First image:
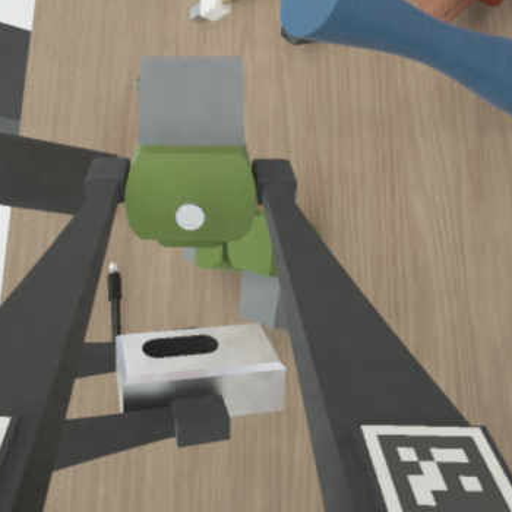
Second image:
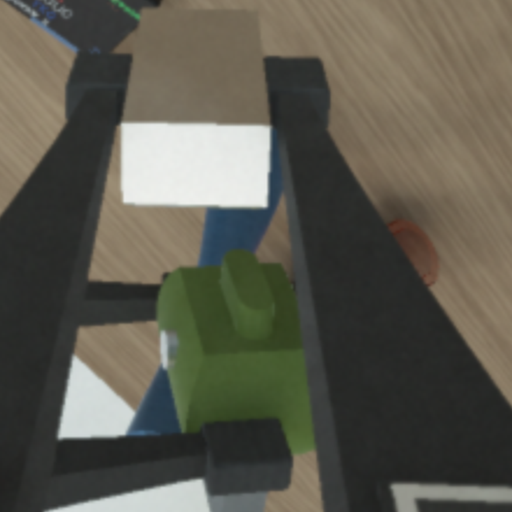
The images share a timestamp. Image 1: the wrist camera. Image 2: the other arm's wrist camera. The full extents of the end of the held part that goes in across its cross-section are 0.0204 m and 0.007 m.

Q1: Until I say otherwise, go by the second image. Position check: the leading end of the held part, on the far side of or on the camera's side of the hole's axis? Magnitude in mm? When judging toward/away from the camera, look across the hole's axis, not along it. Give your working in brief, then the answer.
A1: The second image: tip at x=248, y=277, hole at x=205, y=153
The first image: tip at x=190, y=241, hole at x=180, y=346
Let g be the gap along the axis, d the offset away from the second image's camera, and s the offset to the right in the second image
s ≈ 8.6 mm
In the second image it looks 23.6 mm out along the axis: 0.86 g - 0.51 d + 0.01 s = 23.6
In the first image it looks 2.3 mm across the axis (right is positive): 0.98 d - 0.22 s = 2.3
Solving: g = 29.9 mm, d = 4.3 mm
=> far side, 4.3 mm

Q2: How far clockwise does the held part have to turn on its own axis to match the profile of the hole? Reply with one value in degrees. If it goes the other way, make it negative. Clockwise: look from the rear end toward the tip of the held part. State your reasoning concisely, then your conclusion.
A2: Across its tip, its midline runs from x=231, y=278 to x=265, y=277
Matched to the hole, that would run from x=231, y=276 to x=265, y=279
So it's rolled about 12° clockwise
=> -12

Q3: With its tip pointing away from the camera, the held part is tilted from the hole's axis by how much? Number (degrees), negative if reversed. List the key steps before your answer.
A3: Tip at x=248, y=277
30 mm back along its center line: x=234, y=399
If it were straight, that would be at x=242, y=396
The difference has a component of 3.2 px towards the camera
At about 3.59 px/mm, that's 3.2 / 3.59 = 0.9 mm
Its rear end leans asin(0.9 / 30) = 2° that way, so its tip points away from the camera
=> +2

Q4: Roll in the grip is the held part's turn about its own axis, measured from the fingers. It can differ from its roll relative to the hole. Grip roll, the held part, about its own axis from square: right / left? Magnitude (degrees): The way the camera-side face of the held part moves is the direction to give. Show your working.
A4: Across its tip, its midline runs from x=231, y=278 to x=265, y=277
Square in the fingers, that would run from x=231, y=278 to x=265, y=277
So it's rolled about 0°
=> 0°

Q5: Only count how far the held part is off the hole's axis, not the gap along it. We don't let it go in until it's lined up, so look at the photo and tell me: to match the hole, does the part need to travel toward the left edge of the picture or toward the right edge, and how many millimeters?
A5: Toward the left edge, 8.6 mm

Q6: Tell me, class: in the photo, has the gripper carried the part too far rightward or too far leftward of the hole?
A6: It has carried it too far rightward.

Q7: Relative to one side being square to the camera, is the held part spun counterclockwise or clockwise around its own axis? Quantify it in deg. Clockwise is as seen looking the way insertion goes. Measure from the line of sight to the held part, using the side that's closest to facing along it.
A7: clockwise, 17°

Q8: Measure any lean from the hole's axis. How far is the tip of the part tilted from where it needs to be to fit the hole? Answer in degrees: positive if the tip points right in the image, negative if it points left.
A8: +3°
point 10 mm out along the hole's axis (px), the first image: x=181, y=316
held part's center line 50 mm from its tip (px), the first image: x=191, y=77
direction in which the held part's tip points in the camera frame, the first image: [0.00, 0.93, 0.37]
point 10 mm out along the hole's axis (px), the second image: x=204, y=201
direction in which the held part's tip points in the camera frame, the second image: [0.06, -0.92, -0.39]
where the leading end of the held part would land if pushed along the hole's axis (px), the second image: x=254, y=143
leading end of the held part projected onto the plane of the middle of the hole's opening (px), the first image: x=188, y=328
